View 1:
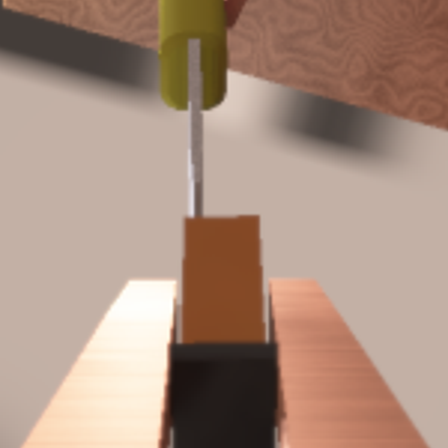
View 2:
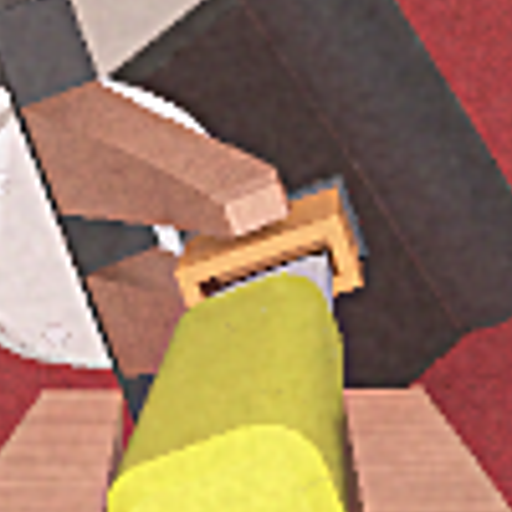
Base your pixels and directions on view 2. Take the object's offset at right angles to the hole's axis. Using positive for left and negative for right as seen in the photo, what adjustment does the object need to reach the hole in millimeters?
+0.9 mm

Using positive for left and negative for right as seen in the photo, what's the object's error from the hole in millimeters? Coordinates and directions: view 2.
-0.9 mm

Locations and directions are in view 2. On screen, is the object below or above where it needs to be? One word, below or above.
above

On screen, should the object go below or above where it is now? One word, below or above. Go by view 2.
below

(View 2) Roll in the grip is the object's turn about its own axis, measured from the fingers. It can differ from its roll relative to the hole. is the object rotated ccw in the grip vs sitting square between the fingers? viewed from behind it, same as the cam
yes

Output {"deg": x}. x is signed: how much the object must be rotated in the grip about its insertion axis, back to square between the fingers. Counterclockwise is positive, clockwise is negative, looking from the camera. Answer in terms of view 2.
{"deg": -21}
